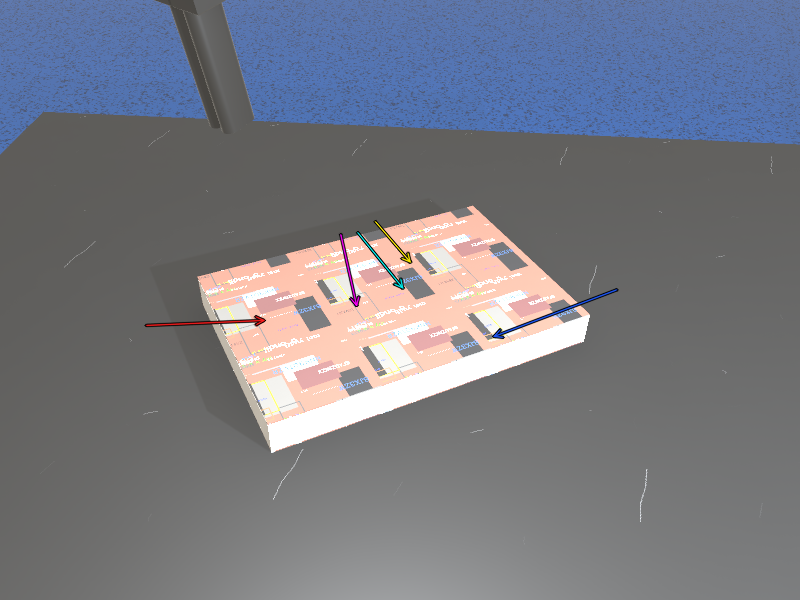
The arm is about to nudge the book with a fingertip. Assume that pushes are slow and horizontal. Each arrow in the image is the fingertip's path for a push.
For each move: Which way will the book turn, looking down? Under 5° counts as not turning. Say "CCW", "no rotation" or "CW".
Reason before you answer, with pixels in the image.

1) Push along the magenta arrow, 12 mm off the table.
Center of mass: (388, 309)
Path: (340, 234) to (356, 305)
Looking along the push, its line passes 21 mm right of the center of mass.
Pushing on the right turns it counterclockwise.
Answer: CCW
